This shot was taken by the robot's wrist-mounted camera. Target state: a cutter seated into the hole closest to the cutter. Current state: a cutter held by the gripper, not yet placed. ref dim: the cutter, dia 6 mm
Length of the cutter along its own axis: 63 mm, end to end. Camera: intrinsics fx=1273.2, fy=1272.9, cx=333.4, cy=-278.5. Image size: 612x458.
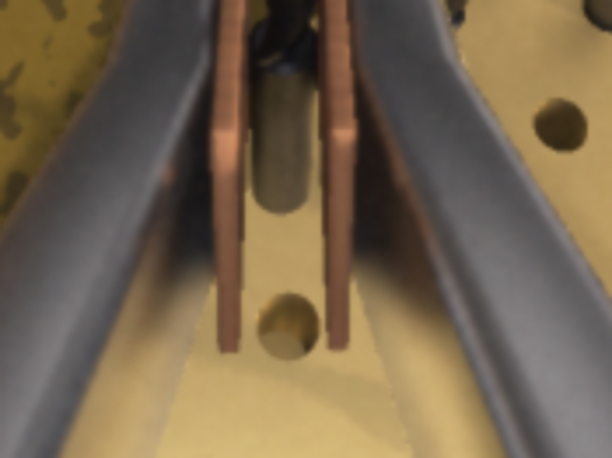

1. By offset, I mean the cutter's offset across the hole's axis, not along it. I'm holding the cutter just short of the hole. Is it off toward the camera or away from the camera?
It's off away from the camera.
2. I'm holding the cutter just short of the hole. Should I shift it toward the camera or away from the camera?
I should shift it toward the camera.
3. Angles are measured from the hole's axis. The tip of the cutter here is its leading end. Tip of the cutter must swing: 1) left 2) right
1
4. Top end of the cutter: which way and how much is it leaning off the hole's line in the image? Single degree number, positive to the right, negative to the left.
-5°
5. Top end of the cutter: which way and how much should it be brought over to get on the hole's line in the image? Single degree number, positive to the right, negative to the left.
5°
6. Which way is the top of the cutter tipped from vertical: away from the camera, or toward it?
away
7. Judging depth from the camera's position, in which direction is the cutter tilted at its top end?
Away from the camera's position
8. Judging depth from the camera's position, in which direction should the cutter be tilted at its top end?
Toward the camera's position
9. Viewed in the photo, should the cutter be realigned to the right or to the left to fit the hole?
Right
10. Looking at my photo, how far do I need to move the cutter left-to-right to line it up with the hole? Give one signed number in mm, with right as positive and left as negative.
+4 mm
